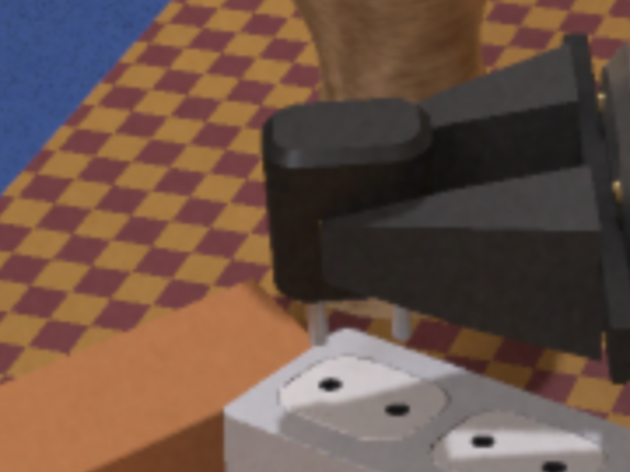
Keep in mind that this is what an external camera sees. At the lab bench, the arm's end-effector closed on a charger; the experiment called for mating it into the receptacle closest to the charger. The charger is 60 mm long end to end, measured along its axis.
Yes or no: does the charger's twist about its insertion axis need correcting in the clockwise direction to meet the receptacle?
Yes
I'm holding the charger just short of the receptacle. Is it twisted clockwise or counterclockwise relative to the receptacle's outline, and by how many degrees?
Counterclockwise, 38 degrees.
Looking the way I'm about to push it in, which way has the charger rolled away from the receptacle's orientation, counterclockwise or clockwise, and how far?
Counterclockwise, 38°.
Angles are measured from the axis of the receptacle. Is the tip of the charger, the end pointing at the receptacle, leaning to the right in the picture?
Yes
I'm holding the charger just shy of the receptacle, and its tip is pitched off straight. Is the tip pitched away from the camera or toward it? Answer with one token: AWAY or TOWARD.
AWAY
